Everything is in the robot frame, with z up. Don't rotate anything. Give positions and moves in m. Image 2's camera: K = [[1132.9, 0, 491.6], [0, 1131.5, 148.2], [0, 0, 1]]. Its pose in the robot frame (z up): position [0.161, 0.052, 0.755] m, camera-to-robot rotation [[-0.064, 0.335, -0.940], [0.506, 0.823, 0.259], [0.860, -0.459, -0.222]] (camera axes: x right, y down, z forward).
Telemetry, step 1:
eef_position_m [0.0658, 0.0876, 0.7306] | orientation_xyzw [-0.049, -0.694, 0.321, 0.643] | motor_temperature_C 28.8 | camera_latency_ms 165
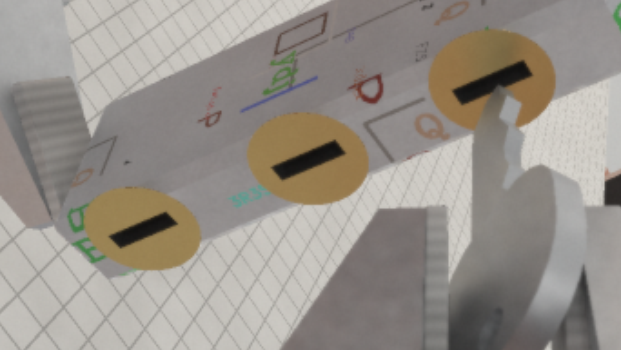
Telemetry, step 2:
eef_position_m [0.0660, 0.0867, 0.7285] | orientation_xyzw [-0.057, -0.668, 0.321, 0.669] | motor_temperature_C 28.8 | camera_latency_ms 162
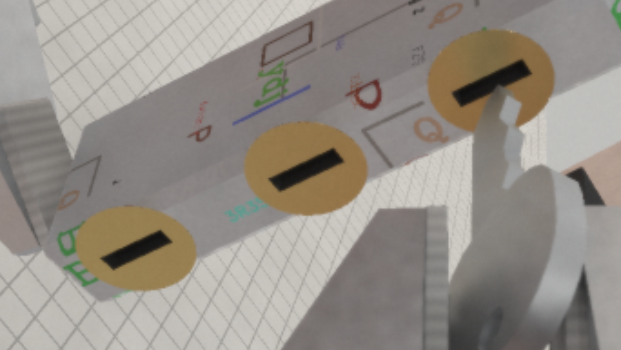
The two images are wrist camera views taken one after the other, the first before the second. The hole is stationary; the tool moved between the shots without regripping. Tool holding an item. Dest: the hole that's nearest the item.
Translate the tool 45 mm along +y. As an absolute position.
[0.0660, 0.1317, 0.7285]
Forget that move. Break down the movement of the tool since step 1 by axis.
[0.0002, -0.0009, -0.0021]
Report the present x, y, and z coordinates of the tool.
[0.0660, 0.0867, 0.7285]
